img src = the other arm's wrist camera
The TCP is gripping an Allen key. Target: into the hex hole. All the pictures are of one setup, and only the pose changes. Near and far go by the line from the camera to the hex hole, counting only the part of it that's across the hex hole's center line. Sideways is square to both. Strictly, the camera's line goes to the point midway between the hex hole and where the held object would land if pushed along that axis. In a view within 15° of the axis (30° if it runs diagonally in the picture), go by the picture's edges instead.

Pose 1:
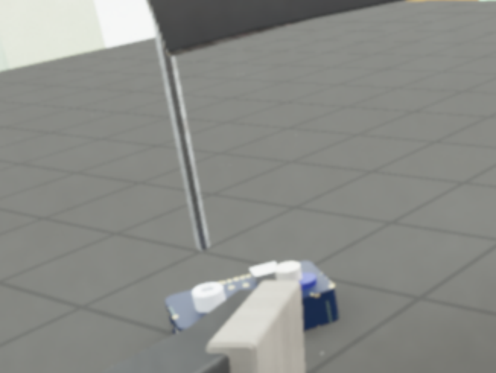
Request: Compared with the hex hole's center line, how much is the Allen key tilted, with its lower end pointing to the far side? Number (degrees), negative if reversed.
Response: 14
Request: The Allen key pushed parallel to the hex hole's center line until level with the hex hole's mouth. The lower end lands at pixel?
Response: x=212, y=287

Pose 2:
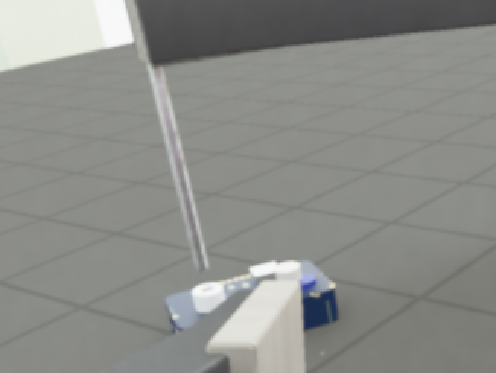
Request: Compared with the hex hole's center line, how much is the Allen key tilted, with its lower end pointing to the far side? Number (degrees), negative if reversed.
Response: 0
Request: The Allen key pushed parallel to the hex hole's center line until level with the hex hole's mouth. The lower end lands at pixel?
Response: x=207, y=288

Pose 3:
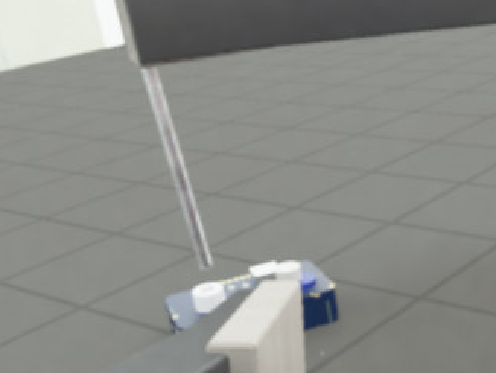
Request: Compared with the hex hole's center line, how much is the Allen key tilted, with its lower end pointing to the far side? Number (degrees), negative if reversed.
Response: 0
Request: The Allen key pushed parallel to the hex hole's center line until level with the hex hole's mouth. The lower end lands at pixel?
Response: x=211, y=287

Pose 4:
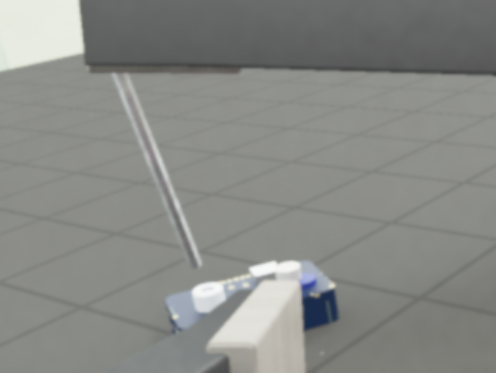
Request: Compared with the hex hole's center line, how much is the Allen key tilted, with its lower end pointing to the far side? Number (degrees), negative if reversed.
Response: 3
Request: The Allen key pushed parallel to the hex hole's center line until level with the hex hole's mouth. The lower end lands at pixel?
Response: x=201, y=289

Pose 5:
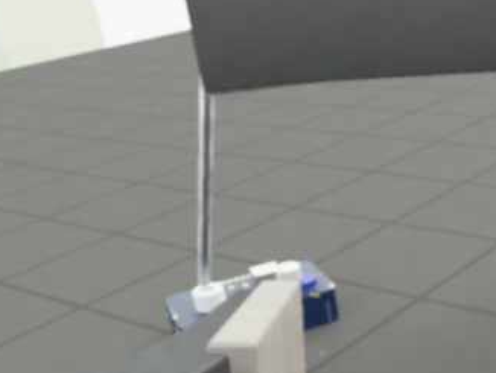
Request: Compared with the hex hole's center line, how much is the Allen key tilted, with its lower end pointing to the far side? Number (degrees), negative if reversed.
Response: 9
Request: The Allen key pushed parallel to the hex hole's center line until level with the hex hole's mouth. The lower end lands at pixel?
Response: x=204, y=286
